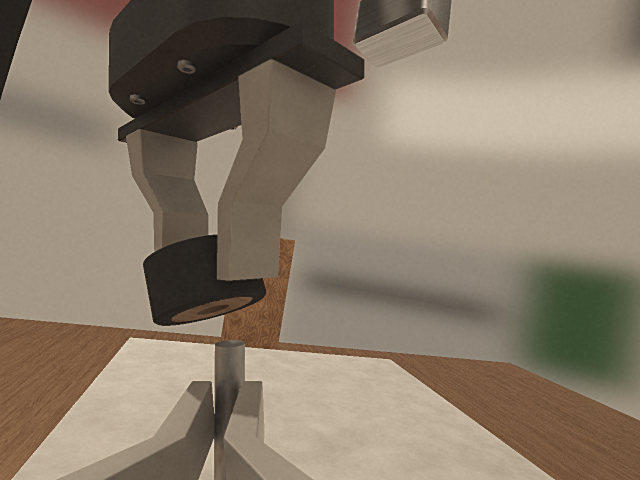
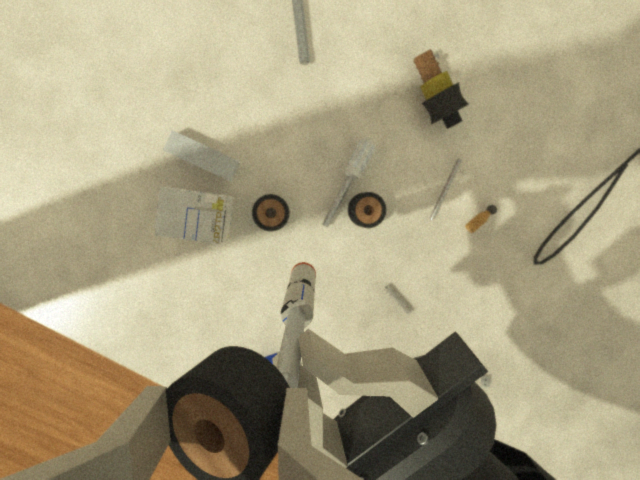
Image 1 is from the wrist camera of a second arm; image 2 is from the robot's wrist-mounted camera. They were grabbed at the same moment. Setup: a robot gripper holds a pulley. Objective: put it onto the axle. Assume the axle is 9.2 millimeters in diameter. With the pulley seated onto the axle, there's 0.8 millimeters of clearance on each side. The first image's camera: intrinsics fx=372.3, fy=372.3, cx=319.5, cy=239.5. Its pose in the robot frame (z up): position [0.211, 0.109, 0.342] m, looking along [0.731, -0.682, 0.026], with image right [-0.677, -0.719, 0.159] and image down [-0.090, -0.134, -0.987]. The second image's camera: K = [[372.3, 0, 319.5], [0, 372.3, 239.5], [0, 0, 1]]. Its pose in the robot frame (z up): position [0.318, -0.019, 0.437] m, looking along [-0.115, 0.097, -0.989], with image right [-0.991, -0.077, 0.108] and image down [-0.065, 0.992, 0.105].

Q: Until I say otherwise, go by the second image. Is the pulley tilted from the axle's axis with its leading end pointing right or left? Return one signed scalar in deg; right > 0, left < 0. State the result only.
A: 22

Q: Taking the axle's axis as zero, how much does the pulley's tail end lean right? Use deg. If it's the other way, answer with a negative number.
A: -22

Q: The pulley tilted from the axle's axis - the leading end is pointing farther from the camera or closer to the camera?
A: Closer

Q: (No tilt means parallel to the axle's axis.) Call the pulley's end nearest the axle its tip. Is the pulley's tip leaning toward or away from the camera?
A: It's leaning toward the camera.

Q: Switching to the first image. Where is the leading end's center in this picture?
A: (213, 309)

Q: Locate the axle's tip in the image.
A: (230, 343)

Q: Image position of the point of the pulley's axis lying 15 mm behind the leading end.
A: (203, 267)

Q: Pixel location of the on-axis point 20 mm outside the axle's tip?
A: (230, 278)

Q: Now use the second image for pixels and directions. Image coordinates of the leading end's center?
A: (247, 396)

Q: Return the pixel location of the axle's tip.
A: (285, 383)

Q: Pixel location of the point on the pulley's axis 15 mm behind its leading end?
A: (219, 425)

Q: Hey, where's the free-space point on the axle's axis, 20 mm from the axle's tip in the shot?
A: (279, 422)

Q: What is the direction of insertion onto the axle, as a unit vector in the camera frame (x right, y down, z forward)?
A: [0.01, -0.22, 0.98]

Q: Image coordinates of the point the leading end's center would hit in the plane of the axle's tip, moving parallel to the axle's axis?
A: (252, 380)

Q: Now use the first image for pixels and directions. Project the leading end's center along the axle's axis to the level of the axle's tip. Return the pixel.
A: (212, 336)

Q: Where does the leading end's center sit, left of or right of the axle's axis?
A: Left
